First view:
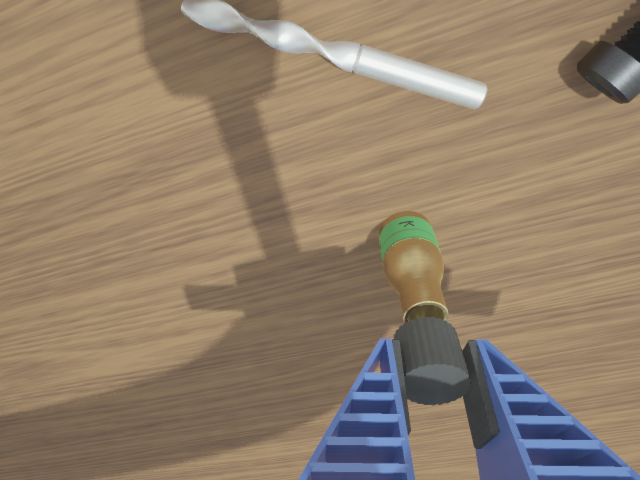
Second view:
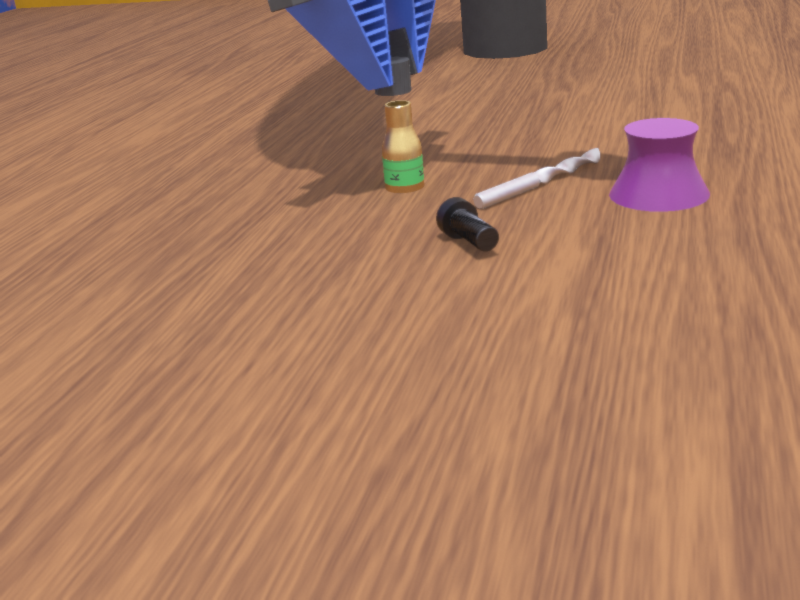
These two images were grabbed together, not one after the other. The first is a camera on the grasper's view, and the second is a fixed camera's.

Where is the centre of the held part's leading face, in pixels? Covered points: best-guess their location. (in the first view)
(424, 338)
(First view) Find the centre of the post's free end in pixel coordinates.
(426, 317)
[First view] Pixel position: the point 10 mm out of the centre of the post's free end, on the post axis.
(432, 342)
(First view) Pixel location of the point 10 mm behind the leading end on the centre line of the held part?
(430, 365)
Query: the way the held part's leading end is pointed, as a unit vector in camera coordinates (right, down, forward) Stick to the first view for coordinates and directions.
[0.05, -0.59, 0.81]
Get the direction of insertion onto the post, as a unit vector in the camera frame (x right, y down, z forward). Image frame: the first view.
[0.03, -0.59, 0.81]
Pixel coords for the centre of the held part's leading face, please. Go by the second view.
(393, 91)
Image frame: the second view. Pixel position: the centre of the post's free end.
(397, 103)
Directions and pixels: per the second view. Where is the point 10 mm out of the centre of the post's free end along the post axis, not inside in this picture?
(396, 84)
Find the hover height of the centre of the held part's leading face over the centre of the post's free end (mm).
5.9
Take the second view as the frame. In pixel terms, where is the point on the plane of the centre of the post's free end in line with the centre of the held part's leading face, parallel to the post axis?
(394, 102)
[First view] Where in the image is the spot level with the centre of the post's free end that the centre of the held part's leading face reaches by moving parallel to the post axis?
(421, 323)
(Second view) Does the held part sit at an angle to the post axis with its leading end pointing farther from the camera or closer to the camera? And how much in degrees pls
1 degree closer
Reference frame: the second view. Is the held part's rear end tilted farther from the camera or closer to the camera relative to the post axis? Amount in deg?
1 degree farther
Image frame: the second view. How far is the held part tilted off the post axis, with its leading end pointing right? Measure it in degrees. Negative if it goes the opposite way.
-1
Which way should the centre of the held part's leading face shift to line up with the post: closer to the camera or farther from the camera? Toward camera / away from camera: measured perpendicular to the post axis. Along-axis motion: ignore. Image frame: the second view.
closer
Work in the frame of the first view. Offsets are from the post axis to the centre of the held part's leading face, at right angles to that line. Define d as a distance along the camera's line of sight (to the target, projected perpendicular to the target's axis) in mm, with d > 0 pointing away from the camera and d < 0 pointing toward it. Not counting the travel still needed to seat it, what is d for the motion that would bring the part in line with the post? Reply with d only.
-2.5
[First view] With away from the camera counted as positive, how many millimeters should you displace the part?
-2.5 mm
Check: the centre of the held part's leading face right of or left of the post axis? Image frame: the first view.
left
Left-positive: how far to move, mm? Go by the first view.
-1.9 mm
